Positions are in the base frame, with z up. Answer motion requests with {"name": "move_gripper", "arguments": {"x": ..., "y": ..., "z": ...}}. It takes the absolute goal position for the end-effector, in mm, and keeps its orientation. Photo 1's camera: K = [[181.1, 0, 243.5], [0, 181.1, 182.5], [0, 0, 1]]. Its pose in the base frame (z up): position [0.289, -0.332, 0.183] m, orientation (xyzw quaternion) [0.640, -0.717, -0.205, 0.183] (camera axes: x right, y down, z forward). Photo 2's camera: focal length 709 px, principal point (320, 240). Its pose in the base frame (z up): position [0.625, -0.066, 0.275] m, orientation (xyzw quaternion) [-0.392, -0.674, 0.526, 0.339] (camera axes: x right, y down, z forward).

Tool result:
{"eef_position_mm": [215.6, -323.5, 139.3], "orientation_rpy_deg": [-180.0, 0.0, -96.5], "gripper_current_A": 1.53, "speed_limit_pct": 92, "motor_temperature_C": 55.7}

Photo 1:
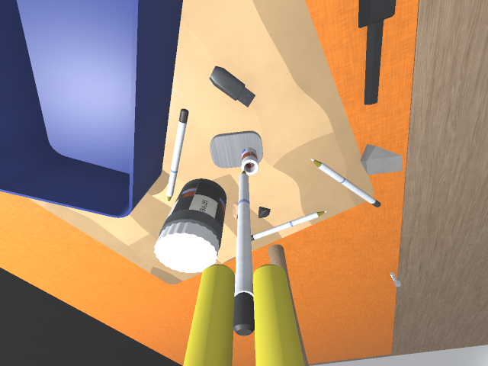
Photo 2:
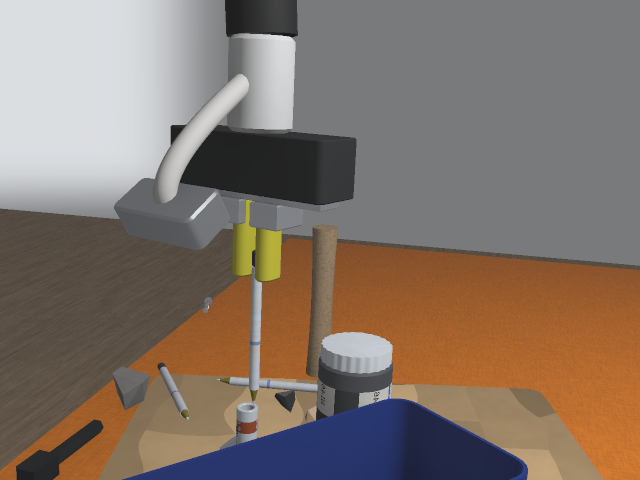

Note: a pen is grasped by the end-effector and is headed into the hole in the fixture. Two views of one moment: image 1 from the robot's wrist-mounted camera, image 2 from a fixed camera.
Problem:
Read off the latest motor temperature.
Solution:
55.7 C
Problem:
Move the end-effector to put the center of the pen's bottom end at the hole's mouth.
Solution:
{"name": "move_gripper", "arguments": {"x": 215.3, "y": -329.1, "z": 135.7}}
